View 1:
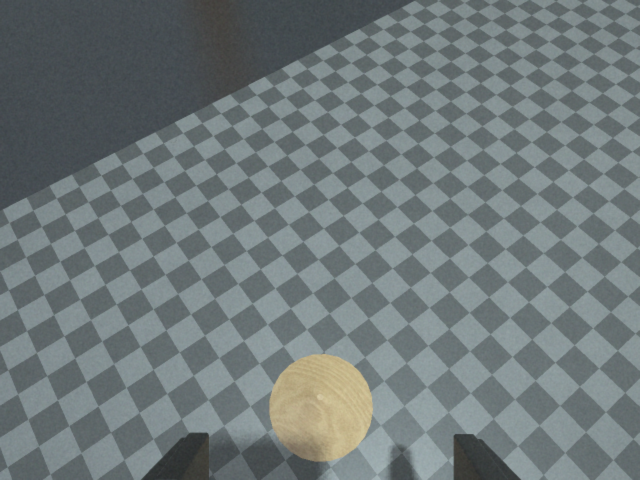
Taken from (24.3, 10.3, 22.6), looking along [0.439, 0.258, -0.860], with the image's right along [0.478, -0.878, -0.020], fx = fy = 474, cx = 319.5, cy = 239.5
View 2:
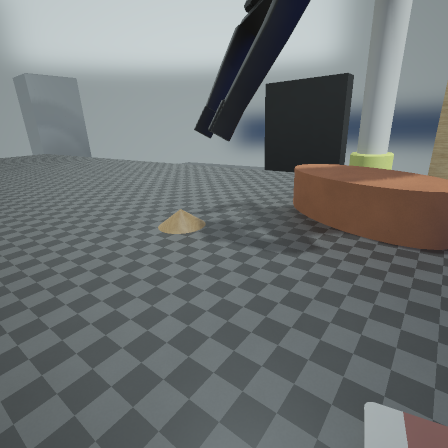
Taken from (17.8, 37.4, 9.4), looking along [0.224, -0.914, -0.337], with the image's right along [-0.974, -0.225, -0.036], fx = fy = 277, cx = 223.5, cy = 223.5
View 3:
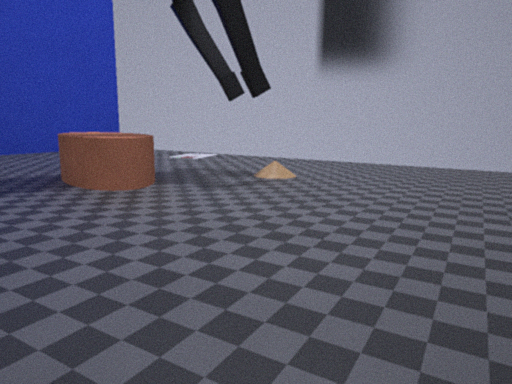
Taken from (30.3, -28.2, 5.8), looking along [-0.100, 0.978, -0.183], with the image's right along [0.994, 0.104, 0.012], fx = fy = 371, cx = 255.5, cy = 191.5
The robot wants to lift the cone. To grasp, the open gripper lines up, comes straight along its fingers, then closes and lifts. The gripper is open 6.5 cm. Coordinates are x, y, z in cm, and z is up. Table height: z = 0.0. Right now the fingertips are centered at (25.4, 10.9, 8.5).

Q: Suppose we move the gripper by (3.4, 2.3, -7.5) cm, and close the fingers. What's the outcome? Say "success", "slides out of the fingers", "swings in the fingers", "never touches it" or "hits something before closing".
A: slides out of the fingers
